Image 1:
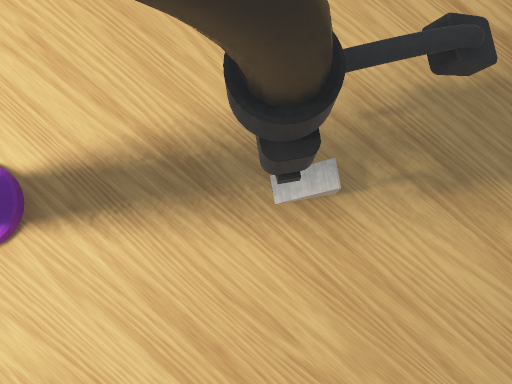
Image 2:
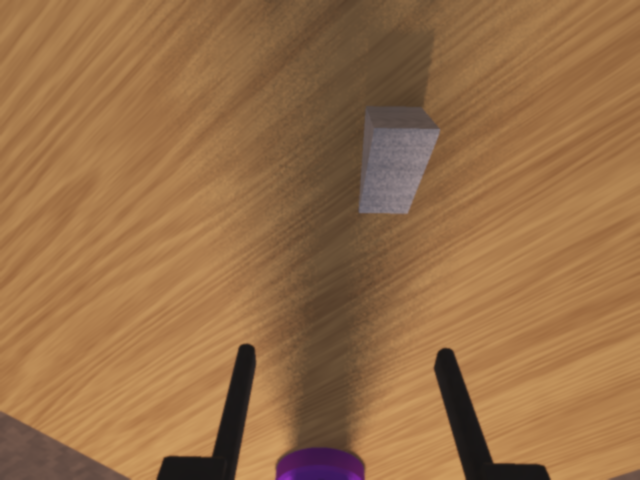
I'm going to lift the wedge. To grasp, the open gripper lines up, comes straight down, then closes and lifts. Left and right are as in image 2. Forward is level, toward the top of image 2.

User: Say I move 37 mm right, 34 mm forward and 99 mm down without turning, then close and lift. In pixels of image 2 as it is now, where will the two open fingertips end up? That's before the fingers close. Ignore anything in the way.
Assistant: [348, 164] and [470, 166]

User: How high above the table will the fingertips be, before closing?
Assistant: 24 mm

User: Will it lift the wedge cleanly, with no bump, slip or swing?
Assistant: Yes.

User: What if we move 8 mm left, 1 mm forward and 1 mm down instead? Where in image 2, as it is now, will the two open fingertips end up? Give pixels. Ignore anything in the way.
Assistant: [233, 350] and [411, 354]

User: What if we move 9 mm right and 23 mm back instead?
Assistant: [285, 394] and [450, 398]

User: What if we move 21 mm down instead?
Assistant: [264, 314] and [422, 317]

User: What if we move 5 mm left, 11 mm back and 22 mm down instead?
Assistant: [255, 331] and [407, 334]
